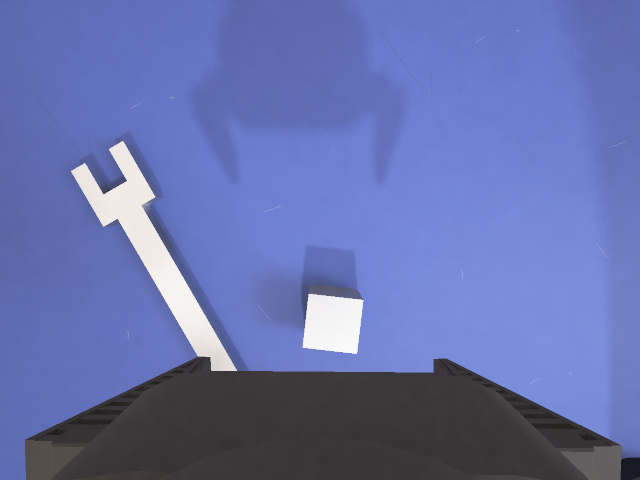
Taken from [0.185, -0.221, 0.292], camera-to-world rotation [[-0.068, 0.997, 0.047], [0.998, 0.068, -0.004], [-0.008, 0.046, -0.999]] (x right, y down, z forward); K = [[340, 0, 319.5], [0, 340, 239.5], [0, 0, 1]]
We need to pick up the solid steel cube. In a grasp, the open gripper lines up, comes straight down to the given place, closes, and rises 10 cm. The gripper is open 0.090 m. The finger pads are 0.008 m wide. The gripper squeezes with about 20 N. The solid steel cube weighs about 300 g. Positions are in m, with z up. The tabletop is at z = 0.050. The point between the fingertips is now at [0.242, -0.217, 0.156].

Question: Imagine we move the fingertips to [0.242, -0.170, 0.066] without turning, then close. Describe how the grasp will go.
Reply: A finger hits the solid steel cube on the way in.

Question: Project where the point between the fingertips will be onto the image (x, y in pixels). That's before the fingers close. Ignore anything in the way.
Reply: [391, 315]

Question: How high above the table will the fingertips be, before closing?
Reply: 0.016 m
